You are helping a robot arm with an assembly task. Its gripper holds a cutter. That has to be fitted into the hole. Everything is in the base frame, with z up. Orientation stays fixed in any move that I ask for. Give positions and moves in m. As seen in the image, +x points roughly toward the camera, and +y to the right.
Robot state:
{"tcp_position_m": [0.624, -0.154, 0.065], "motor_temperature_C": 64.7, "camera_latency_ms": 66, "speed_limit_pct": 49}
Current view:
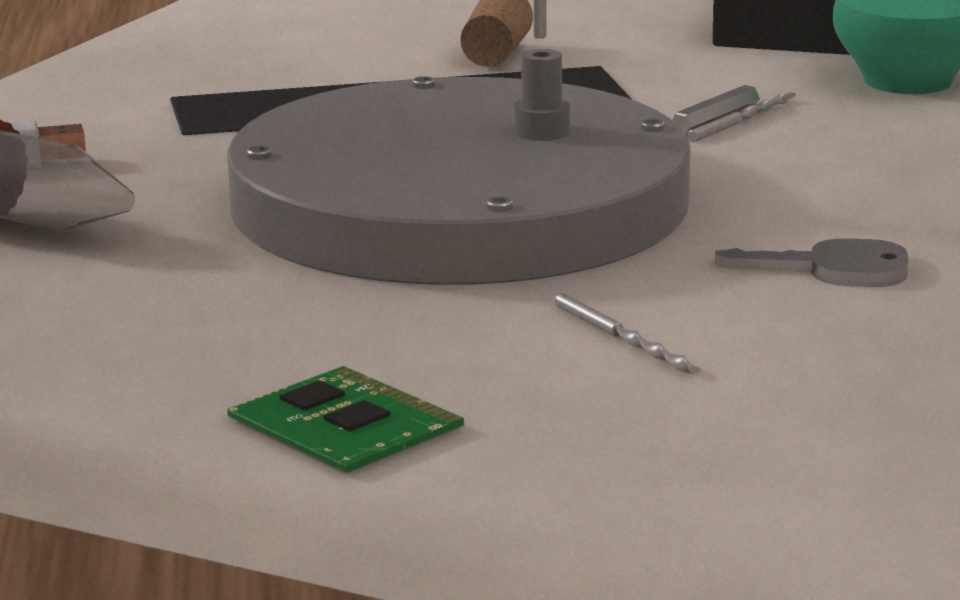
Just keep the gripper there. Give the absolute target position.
[0.624, -0.154, 0.065]
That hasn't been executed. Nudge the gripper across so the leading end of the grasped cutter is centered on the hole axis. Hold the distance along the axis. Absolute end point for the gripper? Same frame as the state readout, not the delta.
[0.624, -0.154, 0.065]
